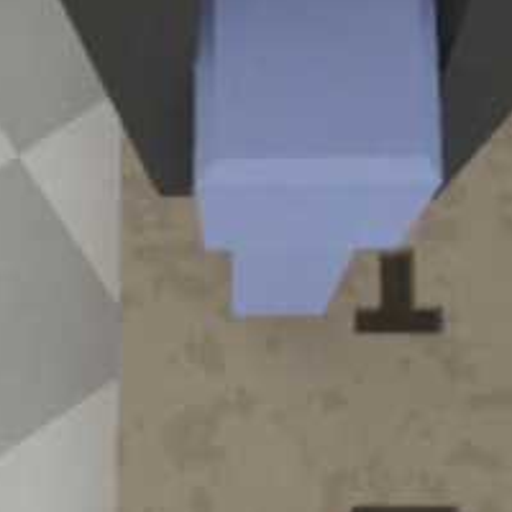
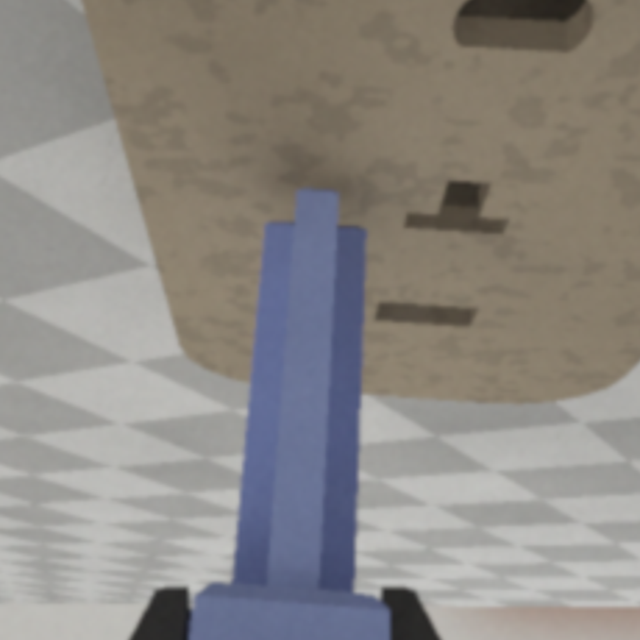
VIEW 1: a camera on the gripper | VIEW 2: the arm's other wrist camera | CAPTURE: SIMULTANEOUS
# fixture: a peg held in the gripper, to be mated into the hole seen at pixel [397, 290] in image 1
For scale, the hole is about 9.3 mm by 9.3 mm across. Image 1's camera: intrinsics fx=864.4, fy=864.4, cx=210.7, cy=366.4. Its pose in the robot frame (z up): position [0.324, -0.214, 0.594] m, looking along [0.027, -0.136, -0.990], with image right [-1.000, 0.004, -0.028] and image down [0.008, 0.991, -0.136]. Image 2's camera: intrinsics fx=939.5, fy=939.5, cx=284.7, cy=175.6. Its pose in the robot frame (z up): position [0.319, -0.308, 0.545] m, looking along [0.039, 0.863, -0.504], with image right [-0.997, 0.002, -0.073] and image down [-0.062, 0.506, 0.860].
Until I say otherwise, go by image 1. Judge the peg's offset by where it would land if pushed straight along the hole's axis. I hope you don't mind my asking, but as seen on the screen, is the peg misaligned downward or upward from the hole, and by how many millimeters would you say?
Upward, 1.4 mm

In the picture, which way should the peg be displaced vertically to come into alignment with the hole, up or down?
Down

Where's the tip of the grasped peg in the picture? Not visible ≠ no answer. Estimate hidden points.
(276,273)

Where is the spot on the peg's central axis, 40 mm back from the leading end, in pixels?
(309,103)

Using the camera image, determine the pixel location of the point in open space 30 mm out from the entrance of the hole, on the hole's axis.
(477,195)

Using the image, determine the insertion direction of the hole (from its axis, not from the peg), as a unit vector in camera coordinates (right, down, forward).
[0.03, 0.14, 0.99]

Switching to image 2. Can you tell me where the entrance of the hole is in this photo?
(461,207)

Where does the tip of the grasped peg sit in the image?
(316,210)

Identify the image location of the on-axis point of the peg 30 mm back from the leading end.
(293,582)

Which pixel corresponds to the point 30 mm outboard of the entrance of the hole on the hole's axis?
(470,569)

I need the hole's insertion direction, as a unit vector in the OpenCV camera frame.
[0.07, -0.86, 0.50]

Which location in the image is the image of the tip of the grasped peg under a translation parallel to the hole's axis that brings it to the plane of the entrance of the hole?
(318,190)

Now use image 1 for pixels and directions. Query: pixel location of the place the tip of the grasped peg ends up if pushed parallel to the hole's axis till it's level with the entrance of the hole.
(275,278)
